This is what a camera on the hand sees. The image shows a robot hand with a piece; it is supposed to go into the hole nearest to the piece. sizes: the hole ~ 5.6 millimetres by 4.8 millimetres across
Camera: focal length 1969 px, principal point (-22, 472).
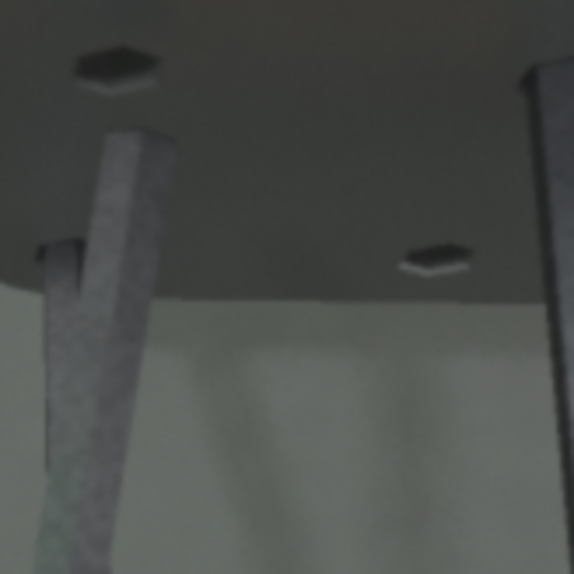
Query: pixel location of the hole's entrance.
(116, 71)

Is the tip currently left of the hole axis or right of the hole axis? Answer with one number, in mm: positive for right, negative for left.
+1.4

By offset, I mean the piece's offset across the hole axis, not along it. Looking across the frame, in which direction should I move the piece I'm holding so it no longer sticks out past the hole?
To the left.

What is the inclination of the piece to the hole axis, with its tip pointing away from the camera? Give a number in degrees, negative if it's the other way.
-4

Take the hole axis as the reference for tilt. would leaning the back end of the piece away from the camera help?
no

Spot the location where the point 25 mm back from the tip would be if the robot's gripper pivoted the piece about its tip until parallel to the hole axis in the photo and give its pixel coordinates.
(155, 545)

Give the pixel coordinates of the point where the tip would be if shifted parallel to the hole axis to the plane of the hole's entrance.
(139, 72)

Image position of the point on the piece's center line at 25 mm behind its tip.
(74, 547)

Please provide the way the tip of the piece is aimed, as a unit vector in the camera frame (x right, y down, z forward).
[0.17, -0.97, 0.19]

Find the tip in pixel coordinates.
(142, 140)

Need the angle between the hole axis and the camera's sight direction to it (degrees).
62 degrees

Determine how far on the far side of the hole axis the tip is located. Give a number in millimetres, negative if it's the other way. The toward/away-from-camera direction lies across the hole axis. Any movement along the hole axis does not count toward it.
+0.3

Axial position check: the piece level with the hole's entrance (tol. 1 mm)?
no

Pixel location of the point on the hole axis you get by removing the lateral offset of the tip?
(118, 139)

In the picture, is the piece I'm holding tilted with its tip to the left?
No

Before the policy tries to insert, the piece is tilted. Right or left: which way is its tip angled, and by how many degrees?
Right, 11 degrees
